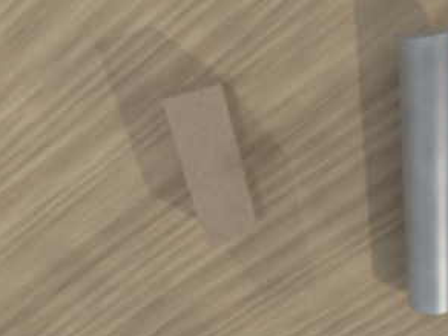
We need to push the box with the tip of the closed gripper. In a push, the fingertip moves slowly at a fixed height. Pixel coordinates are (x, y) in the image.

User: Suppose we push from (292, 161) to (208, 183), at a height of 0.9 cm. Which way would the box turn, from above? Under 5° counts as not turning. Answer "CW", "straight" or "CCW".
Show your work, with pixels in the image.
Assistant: In the image, it goes mostly left.
The center of mass is at (213, 162).
The push's line passes below the center of mass.
Pushing left, below the center of mass, turns it clockwise.
Answer: CW
